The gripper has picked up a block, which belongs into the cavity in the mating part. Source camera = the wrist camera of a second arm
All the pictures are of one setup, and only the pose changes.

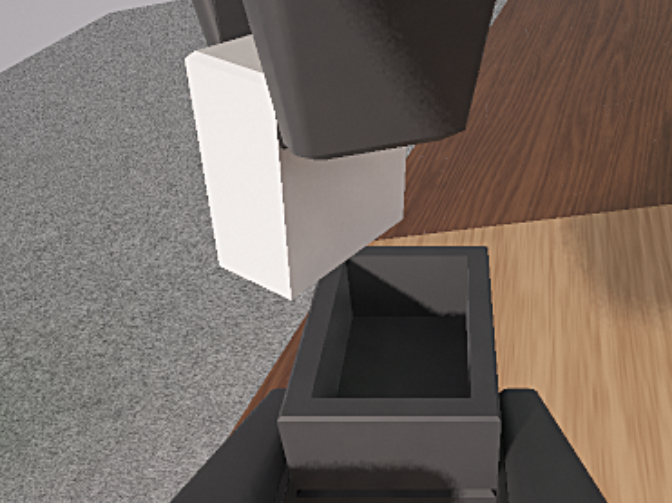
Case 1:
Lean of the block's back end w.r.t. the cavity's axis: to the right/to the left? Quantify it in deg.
5° right
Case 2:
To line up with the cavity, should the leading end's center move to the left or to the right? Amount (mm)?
8.7 mm right
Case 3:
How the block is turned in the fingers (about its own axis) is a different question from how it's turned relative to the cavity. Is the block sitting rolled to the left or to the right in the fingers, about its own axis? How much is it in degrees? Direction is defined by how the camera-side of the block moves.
32° right
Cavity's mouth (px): (399, 317)
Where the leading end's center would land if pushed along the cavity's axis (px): (328, 309)

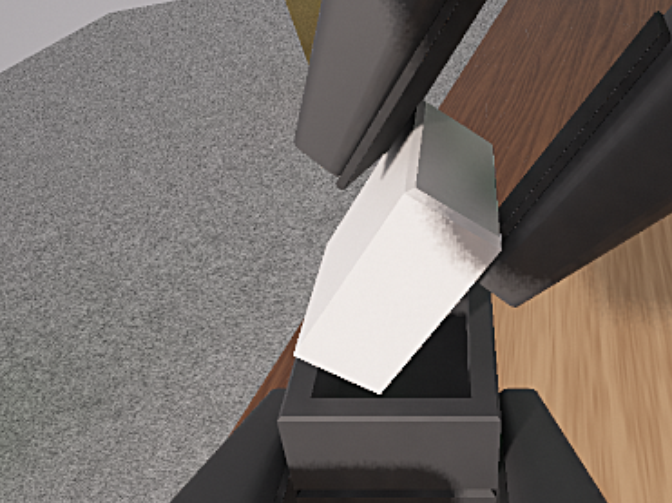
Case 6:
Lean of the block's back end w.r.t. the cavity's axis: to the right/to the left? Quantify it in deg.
33° right
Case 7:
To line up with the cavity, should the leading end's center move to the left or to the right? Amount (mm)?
6.1 mm right
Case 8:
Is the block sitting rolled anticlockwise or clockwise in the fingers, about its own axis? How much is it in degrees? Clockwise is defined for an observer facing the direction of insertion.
15° anticlockwise
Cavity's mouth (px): (399, 317)
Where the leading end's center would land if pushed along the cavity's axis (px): (351, 338)

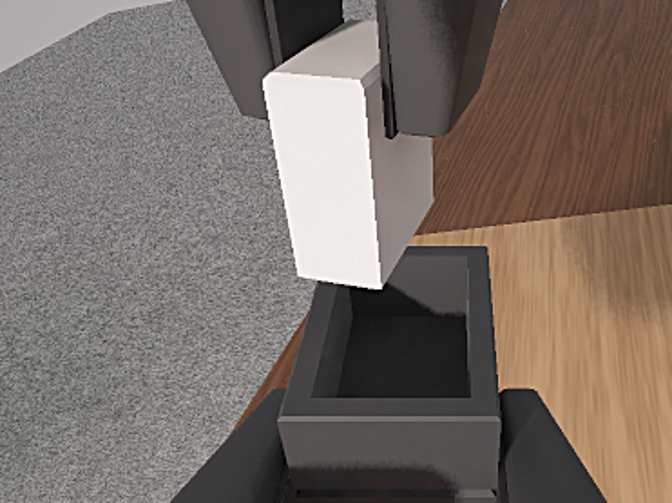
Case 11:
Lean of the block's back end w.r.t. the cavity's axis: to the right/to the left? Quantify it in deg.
0°
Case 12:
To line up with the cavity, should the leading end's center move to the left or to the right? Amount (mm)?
2.7 mm right
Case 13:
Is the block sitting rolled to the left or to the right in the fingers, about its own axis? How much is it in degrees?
0°
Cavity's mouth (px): (399, 317)
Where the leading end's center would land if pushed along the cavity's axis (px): (376, 289)

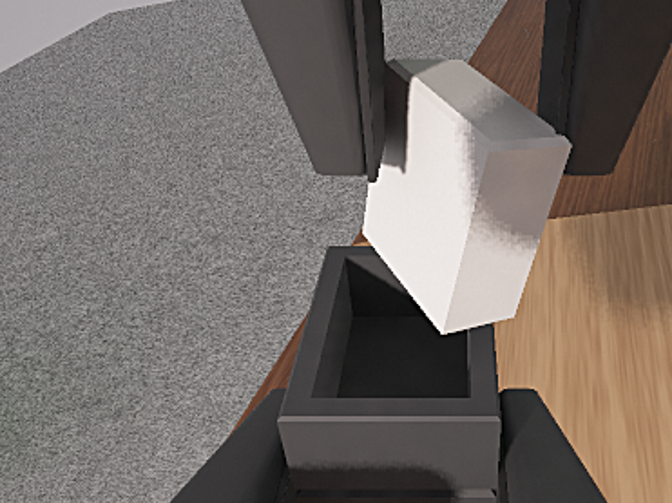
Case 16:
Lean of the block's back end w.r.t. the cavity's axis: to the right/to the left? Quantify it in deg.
11° right
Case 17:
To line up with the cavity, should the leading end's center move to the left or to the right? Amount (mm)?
4.5 mm left
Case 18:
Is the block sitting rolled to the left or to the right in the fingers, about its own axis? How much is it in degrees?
31° right
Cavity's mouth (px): (399, 317)
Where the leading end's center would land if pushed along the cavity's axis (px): (434, 303)

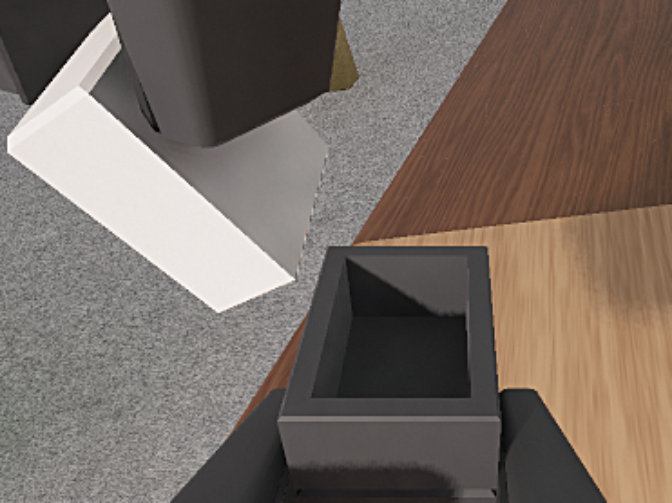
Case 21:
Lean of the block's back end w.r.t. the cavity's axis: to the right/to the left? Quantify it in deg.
32° left
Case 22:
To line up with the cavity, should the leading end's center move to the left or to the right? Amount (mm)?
12.1 mm right
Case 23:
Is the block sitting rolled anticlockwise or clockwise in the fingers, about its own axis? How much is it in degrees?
30° anticlockwise
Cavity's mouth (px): (399, 317)
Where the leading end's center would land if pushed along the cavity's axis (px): (301, 332)

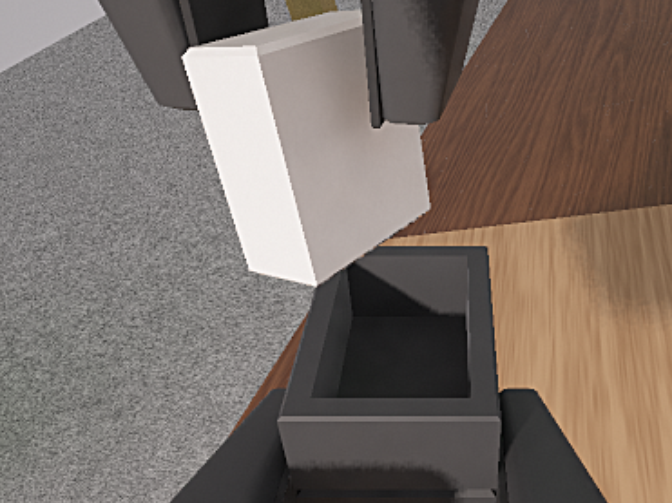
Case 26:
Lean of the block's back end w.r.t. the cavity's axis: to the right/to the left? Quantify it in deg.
5° left
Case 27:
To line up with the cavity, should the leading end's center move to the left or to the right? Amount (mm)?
5.5 mm right
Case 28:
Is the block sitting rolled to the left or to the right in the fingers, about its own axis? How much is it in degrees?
23° left
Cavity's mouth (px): (399, 317)
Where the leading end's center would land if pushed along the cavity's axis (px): (355, 311)
